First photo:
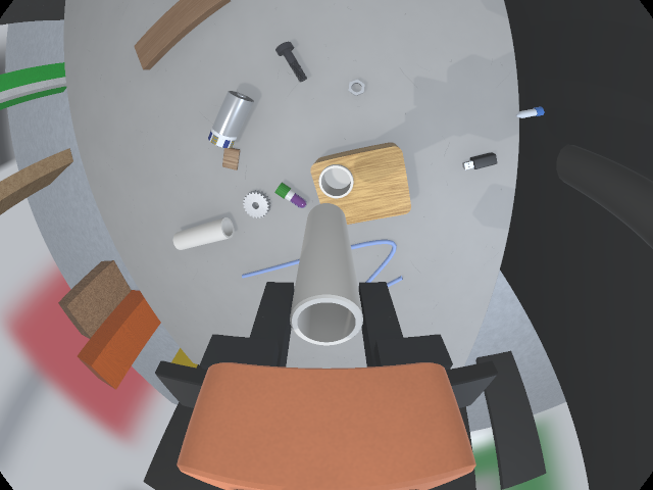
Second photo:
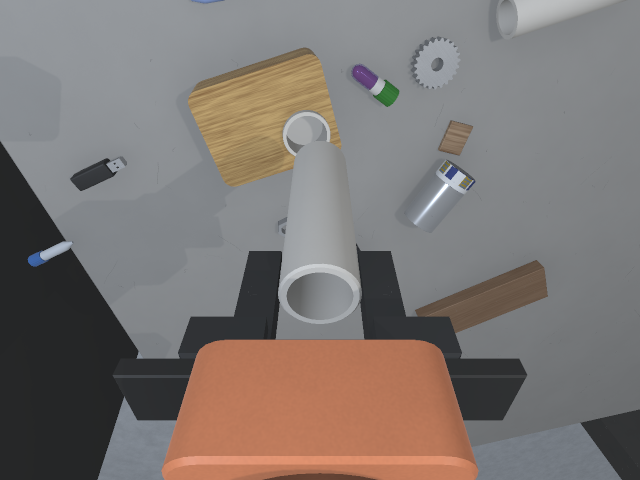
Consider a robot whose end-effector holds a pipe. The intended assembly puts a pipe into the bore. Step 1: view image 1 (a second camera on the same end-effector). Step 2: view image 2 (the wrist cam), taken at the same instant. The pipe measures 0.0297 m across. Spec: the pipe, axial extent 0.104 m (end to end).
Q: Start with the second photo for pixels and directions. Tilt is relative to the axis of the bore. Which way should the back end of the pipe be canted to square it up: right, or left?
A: It should be canted right.
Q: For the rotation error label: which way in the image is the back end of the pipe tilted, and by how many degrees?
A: Left, 8°
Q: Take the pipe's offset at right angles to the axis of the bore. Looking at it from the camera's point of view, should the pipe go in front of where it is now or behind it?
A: behind
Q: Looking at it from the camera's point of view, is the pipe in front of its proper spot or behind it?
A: front
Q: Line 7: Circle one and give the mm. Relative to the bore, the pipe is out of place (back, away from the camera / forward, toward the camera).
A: Forward, toward the camera, 8.2 mm
